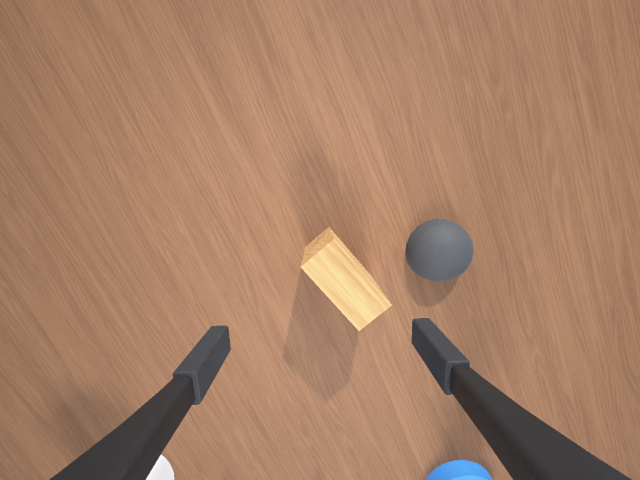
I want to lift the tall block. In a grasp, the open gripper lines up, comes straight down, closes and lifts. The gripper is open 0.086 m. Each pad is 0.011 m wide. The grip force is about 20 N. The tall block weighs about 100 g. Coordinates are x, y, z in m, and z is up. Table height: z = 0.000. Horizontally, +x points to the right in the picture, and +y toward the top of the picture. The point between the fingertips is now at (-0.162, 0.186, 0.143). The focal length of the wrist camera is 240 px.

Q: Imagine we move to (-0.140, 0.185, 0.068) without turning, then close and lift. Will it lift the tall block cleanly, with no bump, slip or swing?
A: Yes

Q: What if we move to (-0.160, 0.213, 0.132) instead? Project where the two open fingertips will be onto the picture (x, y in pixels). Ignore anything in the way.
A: (237, 274) and (409, 268)

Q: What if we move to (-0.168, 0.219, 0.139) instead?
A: (214, 266) and (399, 260)

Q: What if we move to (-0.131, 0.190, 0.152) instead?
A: (292, 341) and (490, 334)

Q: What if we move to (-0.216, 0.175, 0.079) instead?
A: (188, 301) and (304, 297)
